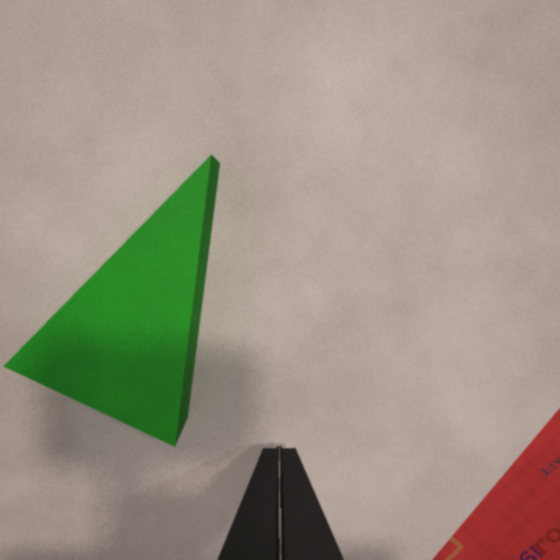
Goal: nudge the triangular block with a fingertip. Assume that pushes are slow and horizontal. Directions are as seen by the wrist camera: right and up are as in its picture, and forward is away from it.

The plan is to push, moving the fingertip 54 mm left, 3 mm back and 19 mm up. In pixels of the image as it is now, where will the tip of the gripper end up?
[98, 399]

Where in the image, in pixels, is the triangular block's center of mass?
[138, 319]

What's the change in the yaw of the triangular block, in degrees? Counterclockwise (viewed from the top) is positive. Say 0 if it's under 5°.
-38

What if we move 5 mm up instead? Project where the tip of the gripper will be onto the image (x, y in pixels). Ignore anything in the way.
[279, 444]

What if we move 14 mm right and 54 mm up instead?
[326, 282]

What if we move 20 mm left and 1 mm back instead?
[213, 460]
